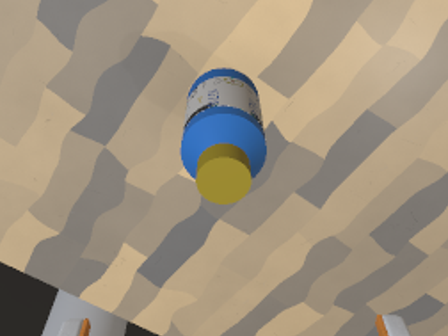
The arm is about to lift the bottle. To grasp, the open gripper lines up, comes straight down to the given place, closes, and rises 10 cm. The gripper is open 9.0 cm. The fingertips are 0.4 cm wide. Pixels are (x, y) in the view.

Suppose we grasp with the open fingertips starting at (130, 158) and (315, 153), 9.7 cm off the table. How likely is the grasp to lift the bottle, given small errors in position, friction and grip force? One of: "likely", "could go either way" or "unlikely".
unlikely
